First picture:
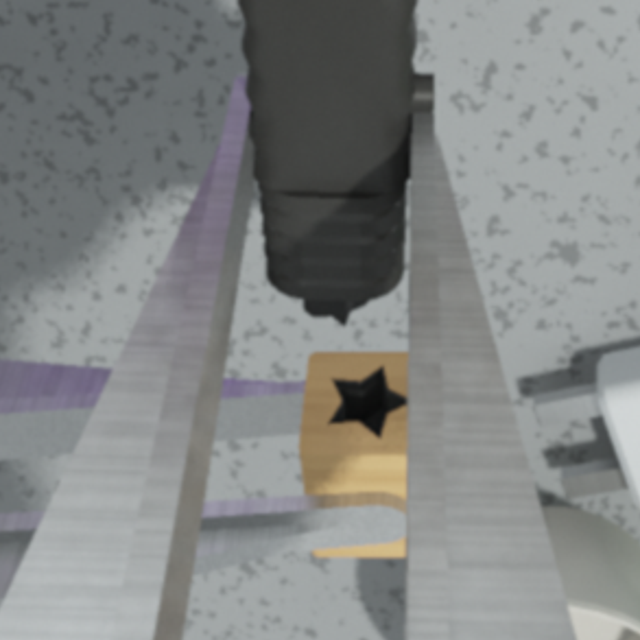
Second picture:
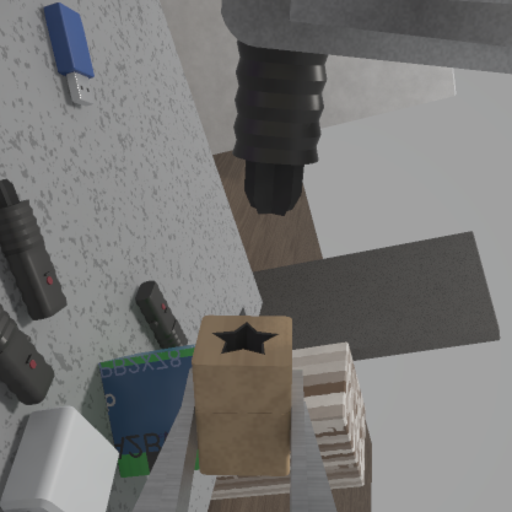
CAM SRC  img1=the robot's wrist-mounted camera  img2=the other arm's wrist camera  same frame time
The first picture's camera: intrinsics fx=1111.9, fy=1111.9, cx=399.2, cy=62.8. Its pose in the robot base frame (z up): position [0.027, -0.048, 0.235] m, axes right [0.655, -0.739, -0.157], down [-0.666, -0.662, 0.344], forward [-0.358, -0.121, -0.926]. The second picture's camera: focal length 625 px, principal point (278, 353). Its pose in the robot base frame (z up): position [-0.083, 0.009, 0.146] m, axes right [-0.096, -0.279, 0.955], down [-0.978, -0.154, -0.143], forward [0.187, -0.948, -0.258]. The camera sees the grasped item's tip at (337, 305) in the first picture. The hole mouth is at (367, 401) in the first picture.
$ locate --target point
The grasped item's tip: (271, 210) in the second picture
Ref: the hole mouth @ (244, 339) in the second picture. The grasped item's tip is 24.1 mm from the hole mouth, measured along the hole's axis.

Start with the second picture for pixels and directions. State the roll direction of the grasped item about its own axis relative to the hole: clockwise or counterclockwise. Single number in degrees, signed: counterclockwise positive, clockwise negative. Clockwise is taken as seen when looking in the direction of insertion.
+0.3

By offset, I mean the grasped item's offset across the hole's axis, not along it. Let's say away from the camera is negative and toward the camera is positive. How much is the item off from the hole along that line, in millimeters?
+3 mm

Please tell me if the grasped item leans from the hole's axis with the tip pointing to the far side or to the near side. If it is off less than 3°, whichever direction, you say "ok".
ok

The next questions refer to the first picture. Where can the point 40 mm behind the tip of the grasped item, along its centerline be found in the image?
(329, 41)

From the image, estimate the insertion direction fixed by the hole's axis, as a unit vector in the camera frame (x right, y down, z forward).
[0.02, 0.81, 0.59]

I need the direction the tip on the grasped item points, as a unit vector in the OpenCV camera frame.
[-0.02, 0.77, 0.64]

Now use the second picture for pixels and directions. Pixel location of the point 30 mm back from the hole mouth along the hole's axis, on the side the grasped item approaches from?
(241, 165)

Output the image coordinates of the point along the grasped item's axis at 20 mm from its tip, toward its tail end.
(282, 65)

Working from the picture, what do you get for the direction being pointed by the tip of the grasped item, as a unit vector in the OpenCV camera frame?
[-0.08, 0.87, 0.49]

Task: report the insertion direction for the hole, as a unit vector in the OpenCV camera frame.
[-0.01, 0.85, 0.52]

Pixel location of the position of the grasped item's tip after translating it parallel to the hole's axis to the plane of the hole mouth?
(270, 346)

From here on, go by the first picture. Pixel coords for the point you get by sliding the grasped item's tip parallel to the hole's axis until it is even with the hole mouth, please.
(346, 430)
